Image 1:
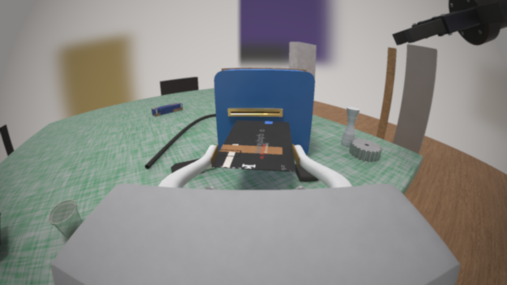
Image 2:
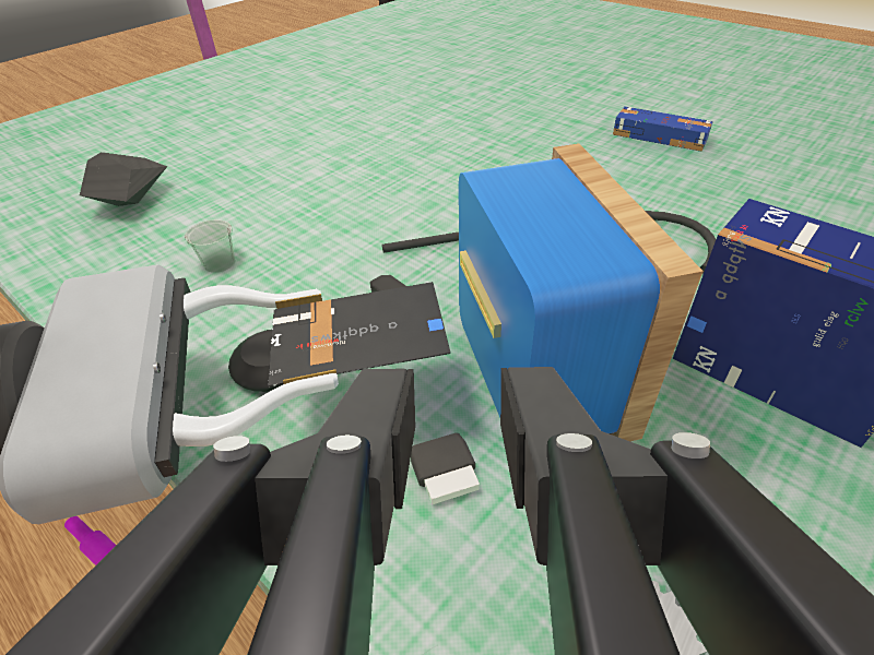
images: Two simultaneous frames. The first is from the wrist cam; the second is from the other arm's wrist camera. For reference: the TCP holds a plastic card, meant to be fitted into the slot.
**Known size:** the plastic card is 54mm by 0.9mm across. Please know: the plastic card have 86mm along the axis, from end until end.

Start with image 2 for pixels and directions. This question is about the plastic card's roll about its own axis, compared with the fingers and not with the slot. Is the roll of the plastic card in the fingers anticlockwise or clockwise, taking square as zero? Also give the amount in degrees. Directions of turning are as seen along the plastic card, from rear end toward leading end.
0°
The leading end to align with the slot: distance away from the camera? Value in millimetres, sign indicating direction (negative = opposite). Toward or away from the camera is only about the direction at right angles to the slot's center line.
3.4
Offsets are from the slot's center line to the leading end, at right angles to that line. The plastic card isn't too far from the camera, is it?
No, it isn't.
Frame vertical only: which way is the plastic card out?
Toward the bottom
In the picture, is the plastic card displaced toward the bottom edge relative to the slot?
Yes
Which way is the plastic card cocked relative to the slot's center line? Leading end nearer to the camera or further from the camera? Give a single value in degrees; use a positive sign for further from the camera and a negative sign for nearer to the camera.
-6
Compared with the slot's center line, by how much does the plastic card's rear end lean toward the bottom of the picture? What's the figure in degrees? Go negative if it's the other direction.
0
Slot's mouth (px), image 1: [255, 112]
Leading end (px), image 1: [262, 121]
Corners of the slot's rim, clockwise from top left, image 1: [230, 111], [280, 111], [279, 114], [230, 113]
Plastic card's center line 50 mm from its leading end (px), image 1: [258, 143]
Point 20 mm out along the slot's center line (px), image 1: [254, 117]
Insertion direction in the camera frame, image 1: [0.03, -0.41, 0.91]
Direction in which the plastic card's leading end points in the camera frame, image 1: [0.11, -0.46, 0.88]
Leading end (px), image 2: [441, 315]
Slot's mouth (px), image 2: [475, 292]
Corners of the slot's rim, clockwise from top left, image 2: [461, 259], [492, 325], [491, 329], [461, 262]
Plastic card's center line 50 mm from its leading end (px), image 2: [343, 332]
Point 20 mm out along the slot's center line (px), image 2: [437, 298]
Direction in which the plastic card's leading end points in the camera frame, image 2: [0.98, -0.18, 0.05]
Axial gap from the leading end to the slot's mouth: 20.3 mm
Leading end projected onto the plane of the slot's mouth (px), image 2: [479, 308]
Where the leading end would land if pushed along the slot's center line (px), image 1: [262, 116]
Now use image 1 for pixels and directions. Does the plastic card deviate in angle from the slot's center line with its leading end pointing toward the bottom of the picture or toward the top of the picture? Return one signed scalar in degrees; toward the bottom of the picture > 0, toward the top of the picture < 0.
-4
